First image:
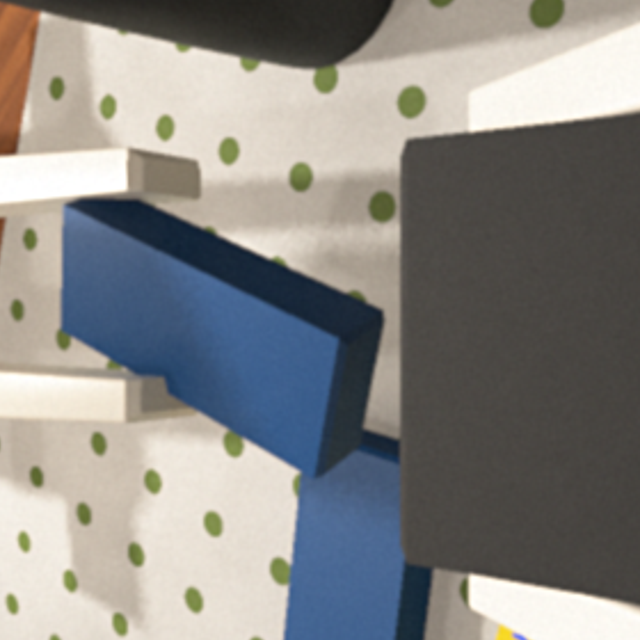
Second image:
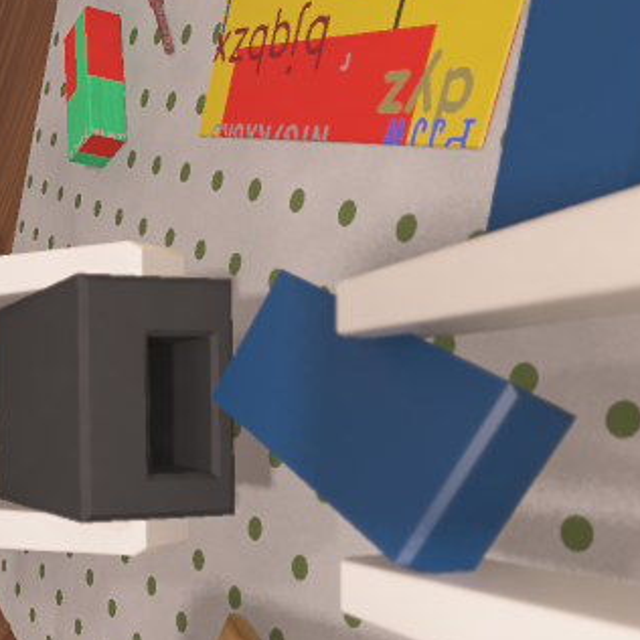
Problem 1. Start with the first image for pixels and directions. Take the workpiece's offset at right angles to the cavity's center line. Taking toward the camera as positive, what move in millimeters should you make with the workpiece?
7 mm
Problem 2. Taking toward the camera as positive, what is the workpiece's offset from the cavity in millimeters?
-7 mm
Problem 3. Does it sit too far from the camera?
Yes.
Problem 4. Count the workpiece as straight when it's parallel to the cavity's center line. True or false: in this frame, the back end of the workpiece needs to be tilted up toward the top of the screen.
False
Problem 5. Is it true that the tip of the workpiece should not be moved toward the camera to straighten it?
No
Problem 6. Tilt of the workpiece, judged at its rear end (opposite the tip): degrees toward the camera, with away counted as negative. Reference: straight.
5°
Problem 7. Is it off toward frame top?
No
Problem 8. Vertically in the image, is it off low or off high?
Low
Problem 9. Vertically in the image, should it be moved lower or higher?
Higher
